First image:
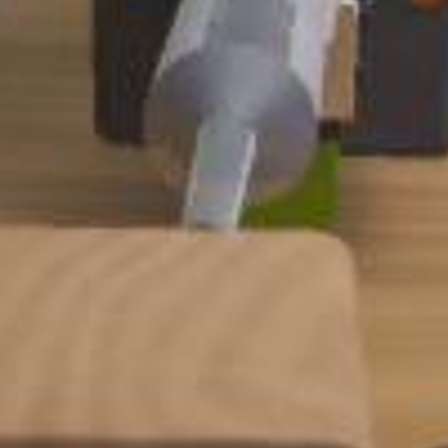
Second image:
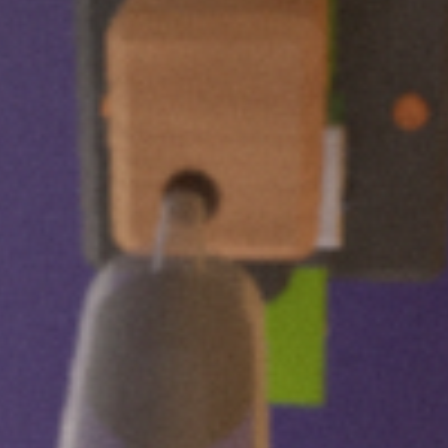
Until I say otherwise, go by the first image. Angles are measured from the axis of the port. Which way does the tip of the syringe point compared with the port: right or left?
Left

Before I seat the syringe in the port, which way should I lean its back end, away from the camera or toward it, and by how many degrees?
Toward the camera, by 3.9 degrees.

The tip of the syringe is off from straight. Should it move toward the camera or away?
away

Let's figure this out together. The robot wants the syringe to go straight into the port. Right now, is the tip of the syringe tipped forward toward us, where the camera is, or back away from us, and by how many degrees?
Forward toward us, 3.9 degrees.

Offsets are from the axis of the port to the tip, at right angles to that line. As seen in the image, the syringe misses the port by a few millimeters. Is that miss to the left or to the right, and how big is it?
To the left, 3 mm

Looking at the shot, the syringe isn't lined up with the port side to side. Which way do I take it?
Right
